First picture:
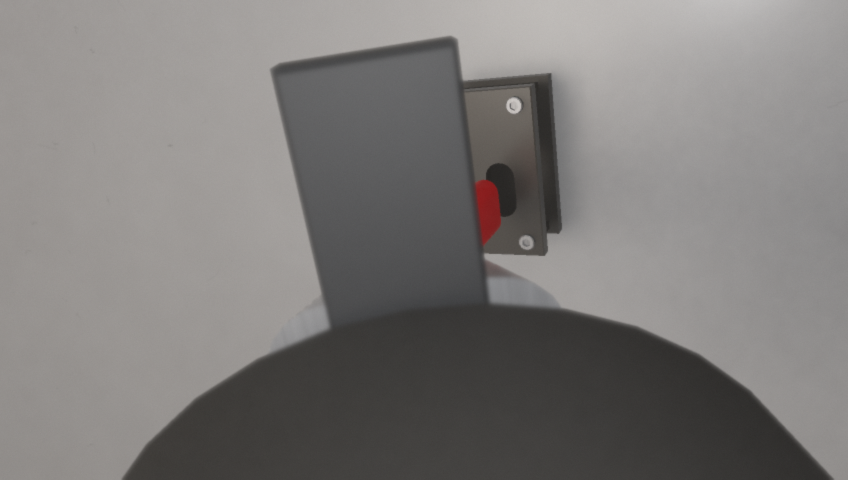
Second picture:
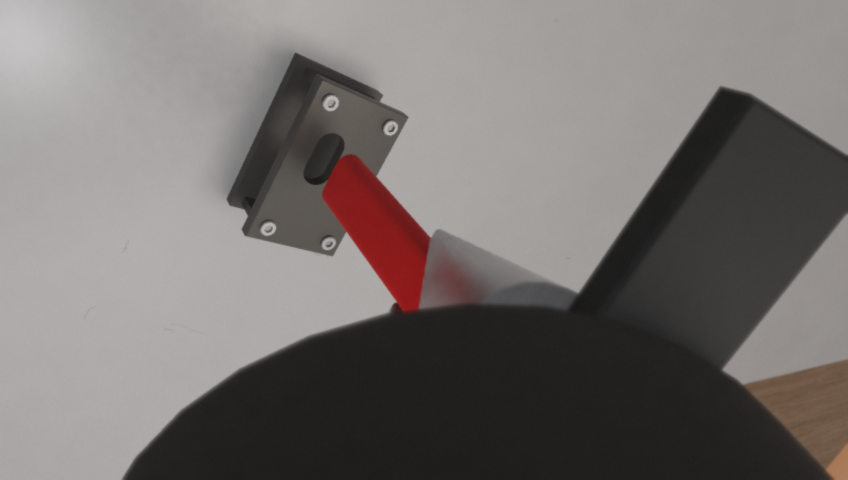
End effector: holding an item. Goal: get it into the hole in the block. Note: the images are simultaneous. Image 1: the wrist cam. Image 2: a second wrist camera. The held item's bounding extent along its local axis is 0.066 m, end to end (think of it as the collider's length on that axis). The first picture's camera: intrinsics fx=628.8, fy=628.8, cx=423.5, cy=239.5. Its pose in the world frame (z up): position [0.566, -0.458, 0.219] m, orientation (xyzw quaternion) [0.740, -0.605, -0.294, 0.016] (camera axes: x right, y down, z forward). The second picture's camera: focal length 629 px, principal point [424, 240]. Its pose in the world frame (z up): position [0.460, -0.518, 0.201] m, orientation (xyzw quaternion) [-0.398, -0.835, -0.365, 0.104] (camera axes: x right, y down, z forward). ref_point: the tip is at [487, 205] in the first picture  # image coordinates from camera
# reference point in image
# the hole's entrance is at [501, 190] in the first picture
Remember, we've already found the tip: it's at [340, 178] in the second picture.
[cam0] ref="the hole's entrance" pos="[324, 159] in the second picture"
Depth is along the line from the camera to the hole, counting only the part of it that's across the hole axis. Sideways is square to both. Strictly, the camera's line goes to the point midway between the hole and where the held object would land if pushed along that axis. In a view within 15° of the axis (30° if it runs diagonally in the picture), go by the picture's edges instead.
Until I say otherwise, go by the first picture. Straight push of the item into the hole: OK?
Yes. It's lined up and straight, so slide it straight in.
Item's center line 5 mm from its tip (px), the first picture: [482, 210]
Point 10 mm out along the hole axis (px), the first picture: [491, 200]
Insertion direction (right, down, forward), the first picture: [0.42, -0.38, 0.83]
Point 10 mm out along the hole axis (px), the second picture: [335, 173]
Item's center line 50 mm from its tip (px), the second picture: [413, 268]
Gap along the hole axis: 14.1 mm
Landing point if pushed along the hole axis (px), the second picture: [324, 158]
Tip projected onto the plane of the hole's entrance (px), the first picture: [501, 191]
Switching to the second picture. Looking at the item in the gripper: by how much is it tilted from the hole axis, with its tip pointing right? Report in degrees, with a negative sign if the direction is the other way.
0
